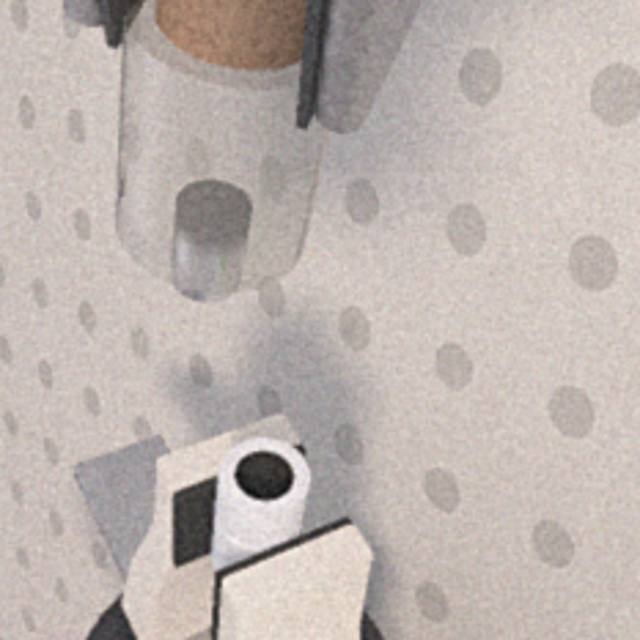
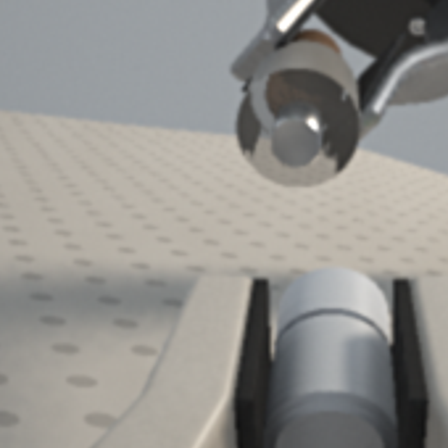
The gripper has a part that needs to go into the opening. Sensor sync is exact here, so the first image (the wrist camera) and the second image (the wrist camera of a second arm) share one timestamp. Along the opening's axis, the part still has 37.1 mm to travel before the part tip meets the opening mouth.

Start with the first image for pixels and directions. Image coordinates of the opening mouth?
[264, 475]
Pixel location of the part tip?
[204, 278]
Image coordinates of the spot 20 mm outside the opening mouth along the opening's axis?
[276, 389]
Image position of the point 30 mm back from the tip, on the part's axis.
[235, 44]
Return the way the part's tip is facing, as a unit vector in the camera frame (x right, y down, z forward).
[-0.17, 0.62, 0.76]
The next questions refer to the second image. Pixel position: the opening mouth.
[333, 314]
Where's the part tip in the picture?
[295, 143]
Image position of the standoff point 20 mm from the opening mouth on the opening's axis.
[335, 238]
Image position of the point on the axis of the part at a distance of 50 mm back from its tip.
[307, 73]
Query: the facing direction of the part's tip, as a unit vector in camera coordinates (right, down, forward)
[-0.01, 0.20, -0.98]
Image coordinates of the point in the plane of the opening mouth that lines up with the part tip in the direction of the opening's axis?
[278, 257]
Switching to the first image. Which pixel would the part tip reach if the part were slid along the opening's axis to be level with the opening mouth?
[196, 459]
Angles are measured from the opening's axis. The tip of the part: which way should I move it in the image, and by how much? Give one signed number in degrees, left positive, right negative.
-3°
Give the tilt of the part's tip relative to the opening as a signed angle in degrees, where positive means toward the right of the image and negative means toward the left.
-3°
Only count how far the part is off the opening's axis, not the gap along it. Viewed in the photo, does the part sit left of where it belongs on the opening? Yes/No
Yes
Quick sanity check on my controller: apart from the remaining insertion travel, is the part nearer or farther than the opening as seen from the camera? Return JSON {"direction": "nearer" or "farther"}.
{"direction": "farther"}
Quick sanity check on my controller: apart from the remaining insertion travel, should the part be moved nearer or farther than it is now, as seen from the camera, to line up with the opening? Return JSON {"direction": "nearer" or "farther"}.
{"direction": "nearer"}
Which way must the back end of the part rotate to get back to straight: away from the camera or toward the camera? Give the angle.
Toward the camera, 2°
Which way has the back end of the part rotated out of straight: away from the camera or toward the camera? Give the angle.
Away from the camera, 2°
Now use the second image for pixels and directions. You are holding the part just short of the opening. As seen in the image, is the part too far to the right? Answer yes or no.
No
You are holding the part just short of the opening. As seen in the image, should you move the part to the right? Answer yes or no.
Yes
